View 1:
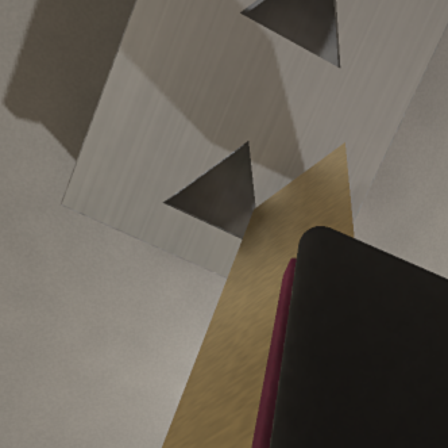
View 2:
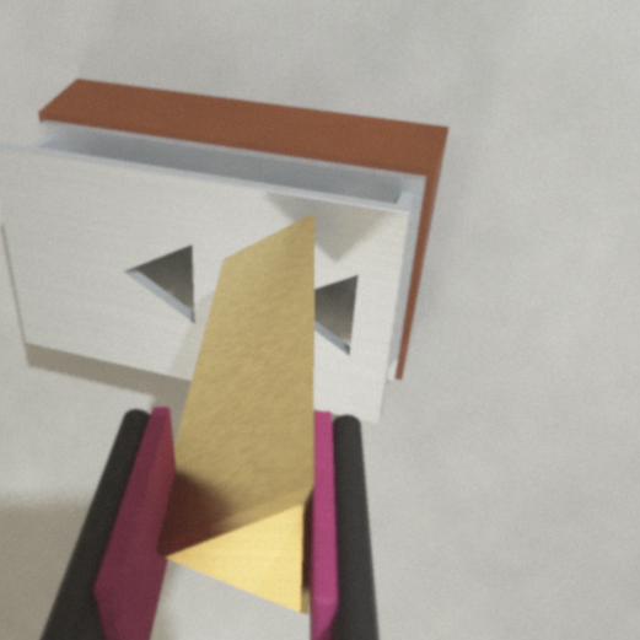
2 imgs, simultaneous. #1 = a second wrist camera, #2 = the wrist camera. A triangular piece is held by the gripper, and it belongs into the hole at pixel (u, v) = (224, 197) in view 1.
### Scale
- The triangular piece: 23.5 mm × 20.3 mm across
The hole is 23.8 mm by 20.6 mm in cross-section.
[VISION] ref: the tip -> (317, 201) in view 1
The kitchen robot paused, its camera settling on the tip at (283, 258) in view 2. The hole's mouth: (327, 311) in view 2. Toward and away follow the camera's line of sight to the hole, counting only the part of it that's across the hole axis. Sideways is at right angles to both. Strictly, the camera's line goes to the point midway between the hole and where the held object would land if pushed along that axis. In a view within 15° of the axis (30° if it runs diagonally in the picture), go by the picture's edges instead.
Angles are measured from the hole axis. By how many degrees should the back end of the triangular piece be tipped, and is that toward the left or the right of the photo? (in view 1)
6°, toward the right.
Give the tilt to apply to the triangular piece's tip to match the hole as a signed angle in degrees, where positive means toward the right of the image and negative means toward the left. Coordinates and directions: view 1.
-6°
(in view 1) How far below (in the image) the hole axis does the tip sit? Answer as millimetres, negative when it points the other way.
0.3
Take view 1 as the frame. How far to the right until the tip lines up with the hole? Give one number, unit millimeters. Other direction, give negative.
-20.4
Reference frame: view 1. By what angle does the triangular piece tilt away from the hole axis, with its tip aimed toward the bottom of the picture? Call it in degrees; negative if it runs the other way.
-14
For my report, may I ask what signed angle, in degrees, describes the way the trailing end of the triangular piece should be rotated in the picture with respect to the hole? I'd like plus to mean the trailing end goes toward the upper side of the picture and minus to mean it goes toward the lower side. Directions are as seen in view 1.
+14°
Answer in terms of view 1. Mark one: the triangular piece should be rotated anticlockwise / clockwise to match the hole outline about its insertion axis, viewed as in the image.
clockwise
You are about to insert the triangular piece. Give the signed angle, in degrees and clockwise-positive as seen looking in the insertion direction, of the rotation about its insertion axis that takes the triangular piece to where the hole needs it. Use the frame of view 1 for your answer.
+2°
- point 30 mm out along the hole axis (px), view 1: (211, 204)
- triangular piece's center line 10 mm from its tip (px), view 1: (316, 216)
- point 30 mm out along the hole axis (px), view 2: (291, 377)
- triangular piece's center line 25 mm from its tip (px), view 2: (278, 313)
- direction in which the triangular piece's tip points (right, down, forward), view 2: [0.03, -0.52, 0.85]
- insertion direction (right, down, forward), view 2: [0.30, -0.50, 0.81]
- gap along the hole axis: 11.4 mm
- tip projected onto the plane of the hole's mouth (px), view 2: (298, 238)
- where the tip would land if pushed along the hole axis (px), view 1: (313, 198)
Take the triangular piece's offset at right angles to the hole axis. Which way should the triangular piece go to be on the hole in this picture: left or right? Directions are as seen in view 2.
right
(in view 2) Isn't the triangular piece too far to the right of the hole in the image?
No
